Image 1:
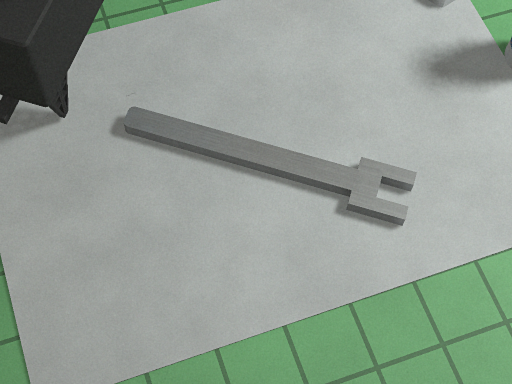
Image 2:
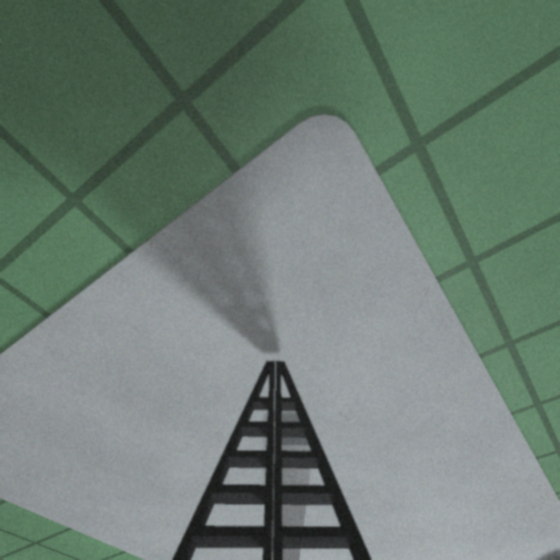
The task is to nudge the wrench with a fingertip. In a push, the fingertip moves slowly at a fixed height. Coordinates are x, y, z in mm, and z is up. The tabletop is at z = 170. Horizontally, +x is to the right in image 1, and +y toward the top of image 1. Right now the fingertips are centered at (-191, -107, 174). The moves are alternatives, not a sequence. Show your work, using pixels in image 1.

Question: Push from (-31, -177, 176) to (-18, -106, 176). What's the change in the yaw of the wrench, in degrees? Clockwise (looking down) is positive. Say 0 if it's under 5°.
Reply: Center of mass: (278, 161)
Path: (281, 200) to (297, 115)
Looking along the push, its line passes 7 mm right of the center of mass.
Pushing on the right turns it counterclockwise.
Answer: -26

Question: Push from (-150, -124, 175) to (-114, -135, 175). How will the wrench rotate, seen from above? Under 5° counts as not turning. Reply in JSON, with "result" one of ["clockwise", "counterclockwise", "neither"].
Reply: Center of mass: (278, 161)
Path: (118, 133) to (166, 147)
Looking along the push, its line passes 14 mm right of the center of mass.
The fingertip meets that side 90° from head-on, so it slides along it, and the force ends up near the center of mass.
Answer: {"result": "neither"}

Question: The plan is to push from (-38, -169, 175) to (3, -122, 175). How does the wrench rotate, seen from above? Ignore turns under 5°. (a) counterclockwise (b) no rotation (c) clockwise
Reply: Center of mass: (278, 161)
Path: (270, 191) to (325, 135)
Looking along the push, its line passes 11 mm right of the center of mass.
Pushing on the right turns it counterclockwise.
Answer: a

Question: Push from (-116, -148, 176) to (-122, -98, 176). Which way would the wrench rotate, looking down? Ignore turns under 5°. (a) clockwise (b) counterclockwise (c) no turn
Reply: Center of mass: (278, 161)
Path: (162, 163) to (158, 104)
Looking along the push, its line passes 84 mm left of the center of mass.
Pushing on the left turns it clockwise.
Answer: a

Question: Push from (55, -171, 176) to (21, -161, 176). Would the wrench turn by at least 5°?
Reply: Center of mass: (278, 161)
Path: (401, 195) to (352, 181)
Looking along the push, its line passes 1 mm right of the center of mass.
That leaves almost no lever to turn it.
Answer: No.
